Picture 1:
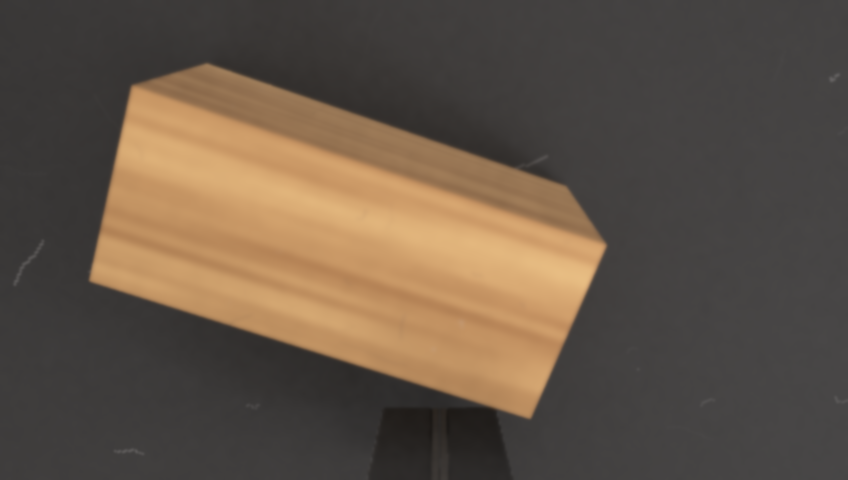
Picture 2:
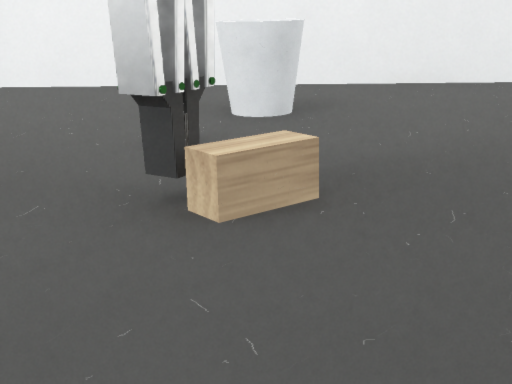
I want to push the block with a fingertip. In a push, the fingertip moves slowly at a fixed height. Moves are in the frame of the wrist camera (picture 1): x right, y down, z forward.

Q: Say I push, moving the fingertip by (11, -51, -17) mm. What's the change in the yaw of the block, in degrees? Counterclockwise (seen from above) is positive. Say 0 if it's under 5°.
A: 57
